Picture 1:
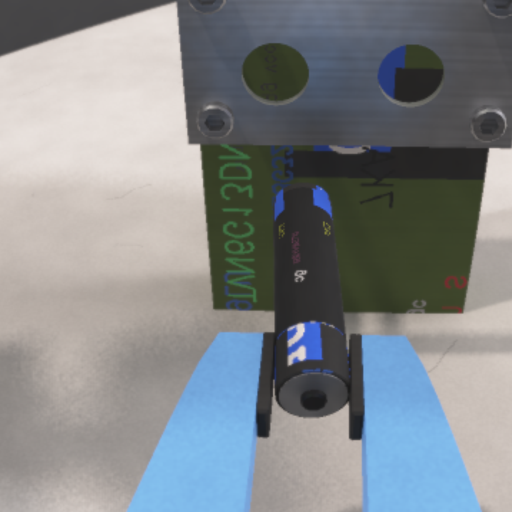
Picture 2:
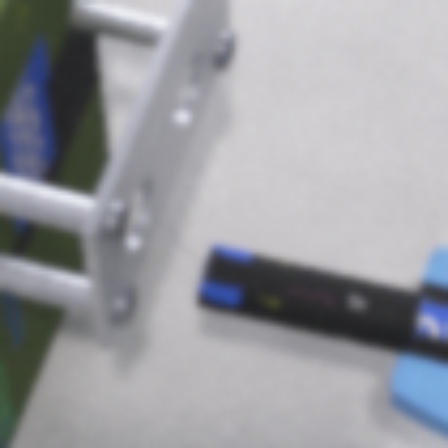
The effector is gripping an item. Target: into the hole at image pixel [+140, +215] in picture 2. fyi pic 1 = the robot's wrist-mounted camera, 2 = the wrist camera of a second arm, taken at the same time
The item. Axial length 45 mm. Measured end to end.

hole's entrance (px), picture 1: (275, 74)
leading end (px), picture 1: (302, 205)
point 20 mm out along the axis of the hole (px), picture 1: (268, 127)
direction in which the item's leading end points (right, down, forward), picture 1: [0.04, -0.58, 0.81]
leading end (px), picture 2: (203, 275)
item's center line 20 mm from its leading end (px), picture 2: (326, 303)
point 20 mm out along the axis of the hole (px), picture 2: (269, 249)
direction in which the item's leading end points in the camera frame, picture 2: [-0.97, -0.23, 0.01]
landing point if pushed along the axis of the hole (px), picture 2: (156, 262)
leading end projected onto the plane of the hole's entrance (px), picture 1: (302, 182)
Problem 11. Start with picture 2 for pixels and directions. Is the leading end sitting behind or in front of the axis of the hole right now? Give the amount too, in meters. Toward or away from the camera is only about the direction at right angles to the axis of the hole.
0.0216 m behind
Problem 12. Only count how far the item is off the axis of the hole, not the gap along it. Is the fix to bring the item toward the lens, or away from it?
Toward the lens, 21.6 mm.
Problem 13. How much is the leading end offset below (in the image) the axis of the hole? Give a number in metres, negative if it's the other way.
0.0065
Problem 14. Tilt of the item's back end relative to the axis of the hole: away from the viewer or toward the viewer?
away
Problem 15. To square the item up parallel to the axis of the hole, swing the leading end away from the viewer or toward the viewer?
away
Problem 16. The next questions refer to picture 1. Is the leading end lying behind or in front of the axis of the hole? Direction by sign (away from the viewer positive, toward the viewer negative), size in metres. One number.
0.0216
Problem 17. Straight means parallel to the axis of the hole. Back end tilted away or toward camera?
away
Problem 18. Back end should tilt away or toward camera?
toward
